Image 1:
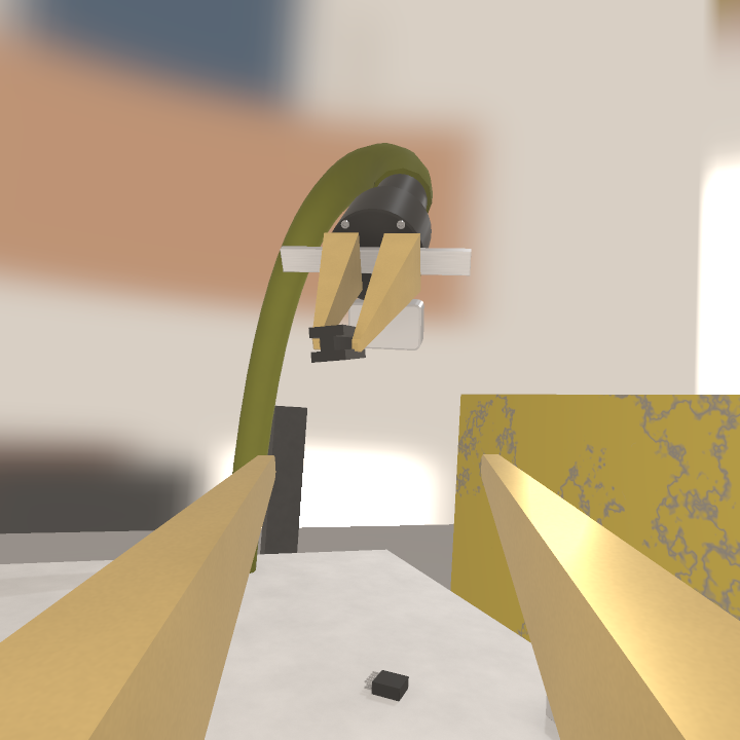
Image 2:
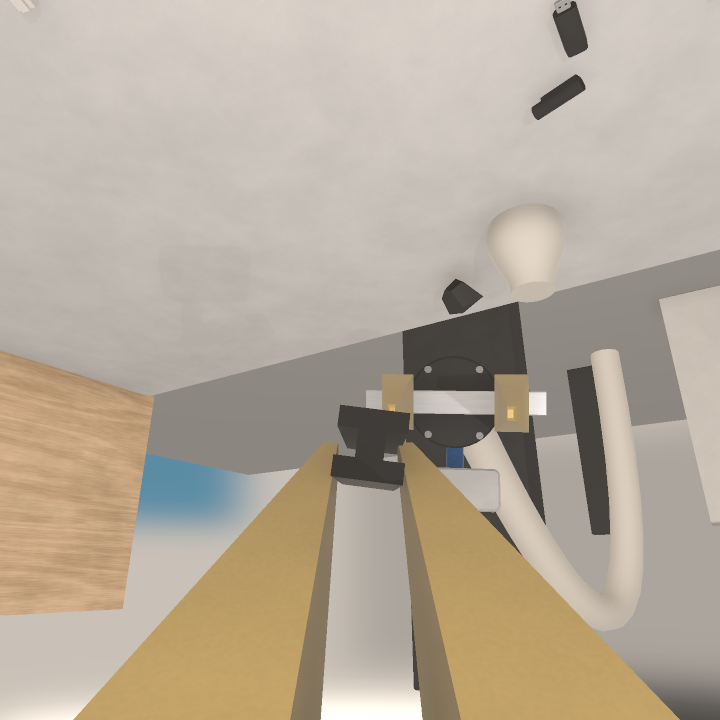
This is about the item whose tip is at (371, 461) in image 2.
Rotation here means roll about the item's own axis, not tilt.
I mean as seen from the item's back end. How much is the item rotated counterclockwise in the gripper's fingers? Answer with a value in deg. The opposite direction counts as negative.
-7
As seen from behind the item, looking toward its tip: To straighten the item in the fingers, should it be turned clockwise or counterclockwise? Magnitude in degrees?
counterclockwise, 7 deg
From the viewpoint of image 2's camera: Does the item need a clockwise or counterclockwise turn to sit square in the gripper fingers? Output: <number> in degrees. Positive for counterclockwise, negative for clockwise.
7
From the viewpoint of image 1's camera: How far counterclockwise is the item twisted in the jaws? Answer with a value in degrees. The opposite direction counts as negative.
7
